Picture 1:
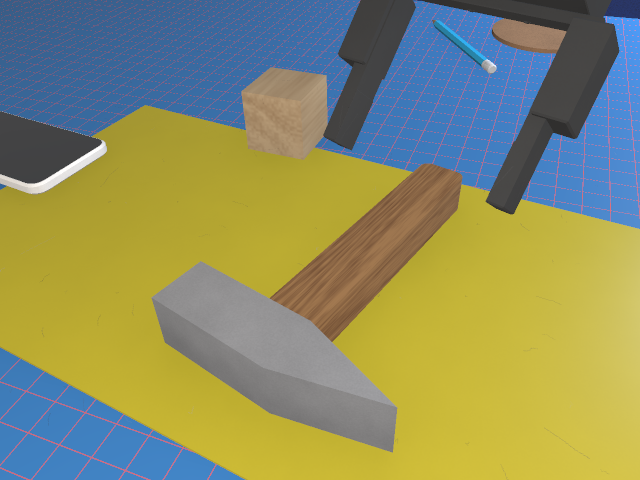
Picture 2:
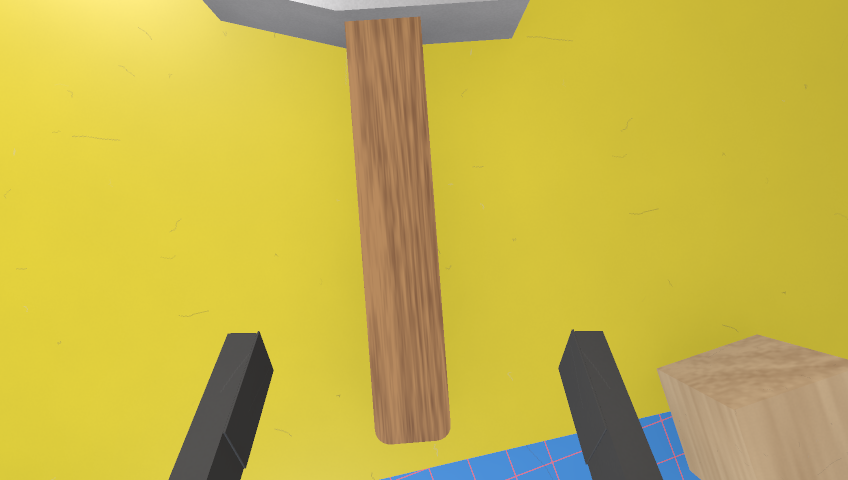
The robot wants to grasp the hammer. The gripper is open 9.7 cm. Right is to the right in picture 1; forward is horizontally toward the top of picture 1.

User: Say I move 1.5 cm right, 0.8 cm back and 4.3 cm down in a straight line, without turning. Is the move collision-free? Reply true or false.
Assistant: false
